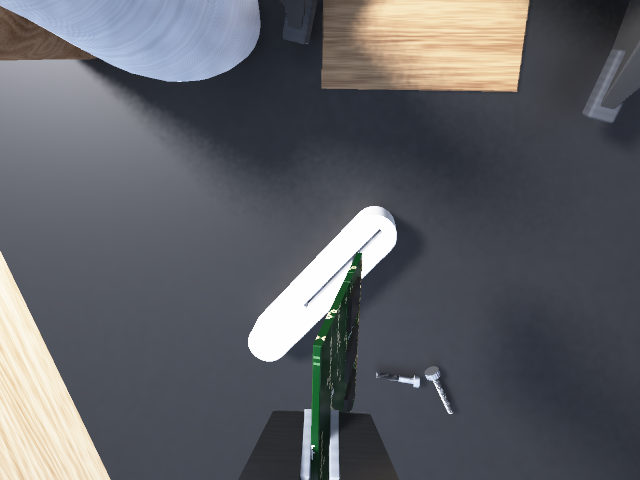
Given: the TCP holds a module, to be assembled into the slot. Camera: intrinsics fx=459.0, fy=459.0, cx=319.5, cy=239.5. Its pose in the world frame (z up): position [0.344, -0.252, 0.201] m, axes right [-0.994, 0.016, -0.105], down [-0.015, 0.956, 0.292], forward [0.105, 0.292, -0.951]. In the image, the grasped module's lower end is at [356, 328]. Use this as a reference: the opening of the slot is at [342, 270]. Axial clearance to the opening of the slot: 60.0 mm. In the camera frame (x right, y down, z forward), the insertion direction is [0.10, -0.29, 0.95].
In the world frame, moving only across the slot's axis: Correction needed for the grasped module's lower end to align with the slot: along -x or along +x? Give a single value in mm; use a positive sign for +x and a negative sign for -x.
7.8

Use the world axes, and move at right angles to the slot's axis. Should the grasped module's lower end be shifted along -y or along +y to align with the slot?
+y

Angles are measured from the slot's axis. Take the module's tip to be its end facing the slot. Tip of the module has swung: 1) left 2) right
2

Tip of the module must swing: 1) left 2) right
1

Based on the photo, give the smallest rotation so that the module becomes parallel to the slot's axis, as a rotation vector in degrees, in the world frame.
[-1, -7, 0]

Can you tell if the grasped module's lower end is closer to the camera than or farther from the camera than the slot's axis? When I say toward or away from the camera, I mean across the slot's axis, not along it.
closer

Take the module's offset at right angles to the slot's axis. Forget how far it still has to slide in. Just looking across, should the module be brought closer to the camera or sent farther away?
farther away

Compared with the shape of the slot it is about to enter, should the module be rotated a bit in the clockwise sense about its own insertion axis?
Yes

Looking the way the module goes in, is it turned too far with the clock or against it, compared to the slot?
Against it

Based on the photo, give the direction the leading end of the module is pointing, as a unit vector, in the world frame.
[-0.12, 0.01, -0.99]

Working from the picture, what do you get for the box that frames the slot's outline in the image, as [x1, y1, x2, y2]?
[303, 229, 382, 308]

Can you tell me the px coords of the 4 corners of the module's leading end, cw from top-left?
[357, 253], [362, 254], [355, 395], [350, 395]

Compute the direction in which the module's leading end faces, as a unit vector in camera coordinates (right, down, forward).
[0.22, -0.28, 0.93]

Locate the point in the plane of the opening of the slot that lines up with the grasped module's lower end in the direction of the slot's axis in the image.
[360, 261]

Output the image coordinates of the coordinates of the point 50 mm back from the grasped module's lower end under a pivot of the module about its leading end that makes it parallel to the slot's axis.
[348, 448]

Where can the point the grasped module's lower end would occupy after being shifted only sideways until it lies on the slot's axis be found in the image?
[330, 340]
